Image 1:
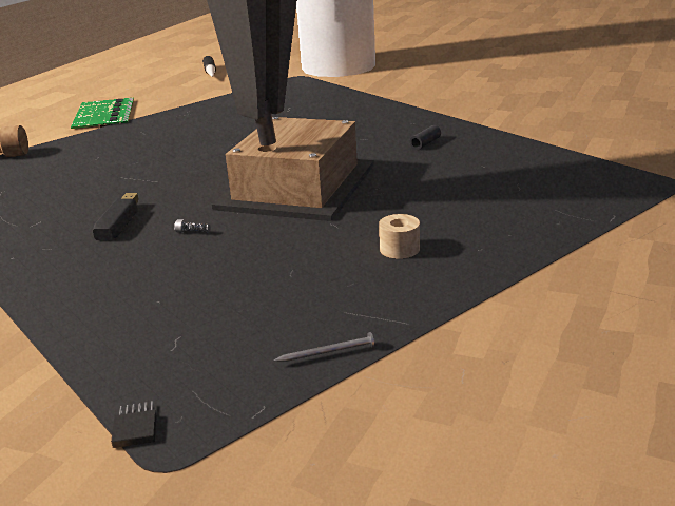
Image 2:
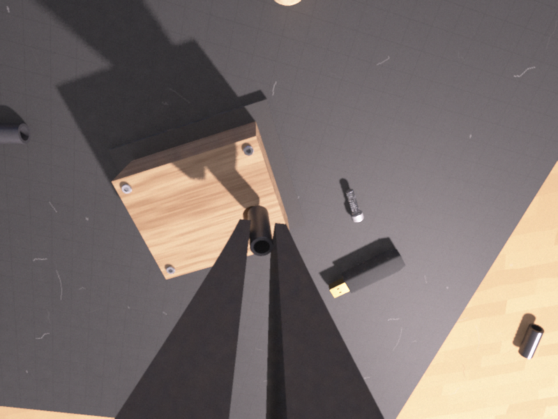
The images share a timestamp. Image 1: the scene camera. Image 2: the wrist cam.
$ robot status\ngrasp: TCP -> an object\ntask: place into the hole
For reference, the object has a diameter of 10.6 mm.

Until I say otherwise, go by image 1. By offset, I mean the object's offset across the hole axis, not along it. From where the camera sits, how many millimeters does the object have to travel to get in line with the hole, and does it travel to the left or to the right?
1.0 mm, to the left

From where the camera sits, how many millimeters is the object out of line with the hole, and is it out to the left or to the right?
1.0 mm, to the right

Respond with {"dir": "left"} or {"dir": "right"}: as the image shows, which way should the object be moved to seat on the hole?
{"dir": "left"}

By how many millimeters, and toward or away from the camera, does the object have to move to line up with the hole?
4.1 mm away from the camera.

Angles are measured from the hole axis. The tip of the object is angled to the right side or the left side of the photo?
It is angled to the right side.

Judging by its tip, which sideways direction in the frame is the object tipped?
Right
